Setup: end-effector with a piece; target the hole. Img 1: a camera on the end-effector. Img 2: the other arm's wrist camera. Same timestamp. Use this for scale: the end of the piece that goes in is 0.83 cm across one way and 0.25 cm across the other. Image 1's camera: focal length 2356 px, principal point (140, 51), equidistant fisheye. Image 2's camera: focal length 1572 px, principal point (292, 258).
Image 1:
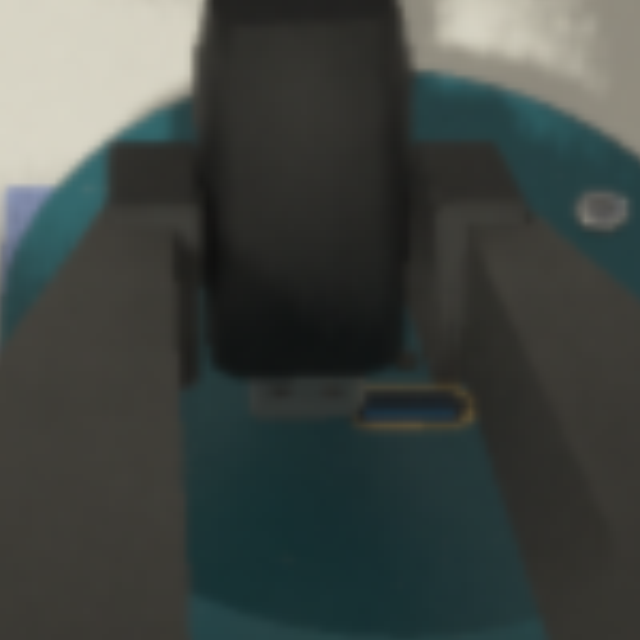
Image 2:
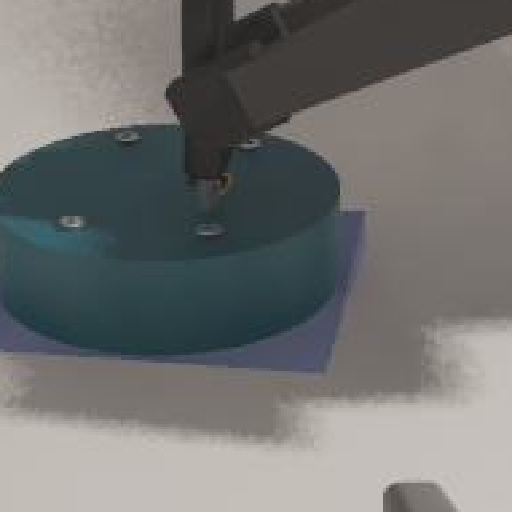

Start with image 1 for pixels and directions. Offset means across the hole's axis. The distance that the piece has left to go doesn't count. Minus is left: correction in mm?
7.5 mm
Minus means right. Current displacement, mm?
7.5 mm
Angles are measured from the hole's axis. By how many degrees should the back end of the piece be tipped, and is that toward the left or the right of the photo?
3°, toward the right.
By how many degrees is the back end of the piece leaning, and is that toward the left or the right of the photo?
3°, toward the left.
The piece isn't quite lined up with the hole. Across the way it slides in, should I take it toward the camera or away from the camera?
away
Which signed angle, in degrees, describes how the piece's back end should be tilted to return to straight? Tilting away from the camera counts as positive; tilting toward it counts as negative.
+2°
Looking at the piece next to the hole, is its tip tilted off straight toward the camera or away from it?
Its tip is tilted off away from the camera.
